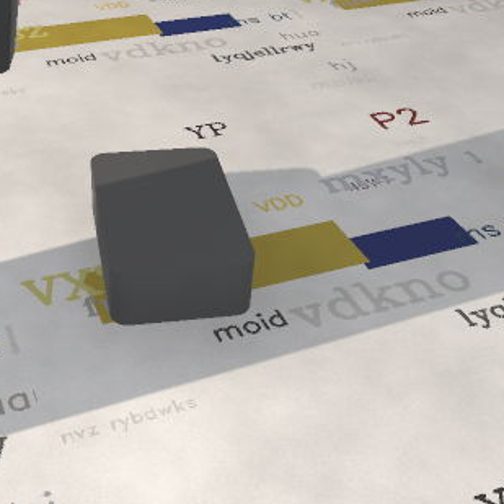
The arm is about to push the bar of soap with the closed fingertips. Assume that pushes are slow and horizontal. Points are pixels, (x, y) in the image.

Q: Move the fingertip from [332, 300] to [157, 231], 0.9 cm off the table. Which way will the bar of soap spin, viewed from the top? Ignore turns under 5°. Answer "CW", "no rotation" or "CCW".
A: CW
